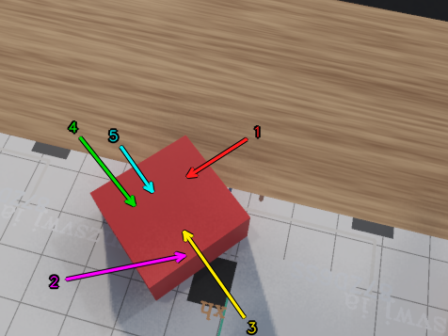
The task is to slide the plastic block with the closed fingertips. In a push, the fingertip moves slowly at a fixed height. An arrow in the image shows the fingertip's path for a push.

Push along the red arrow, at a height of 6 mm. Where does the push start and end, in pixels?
From [246, 139] to [188, 176]

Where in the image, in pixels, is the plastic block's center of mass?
[171, 215]

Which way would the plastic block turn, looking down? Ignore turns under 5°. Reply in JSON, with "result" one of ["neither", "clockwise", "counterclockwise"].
{"result": "counterclockwise"}
